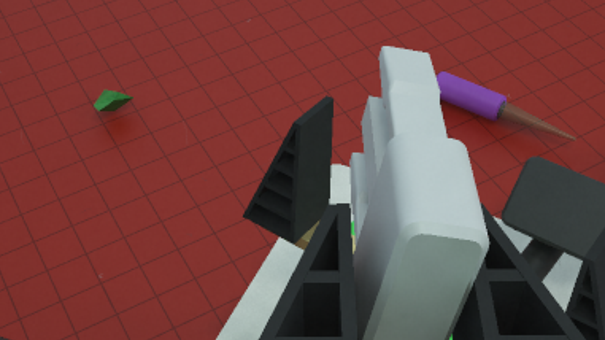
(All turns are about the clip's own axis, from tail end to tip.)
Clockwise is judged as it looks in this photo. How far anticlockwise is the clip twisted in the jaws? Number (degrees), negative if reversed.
-12

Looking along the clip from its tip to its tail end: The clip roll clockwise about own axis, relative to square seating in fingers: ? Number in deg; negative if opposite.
-12

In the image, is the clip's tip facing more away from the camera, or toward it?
Away
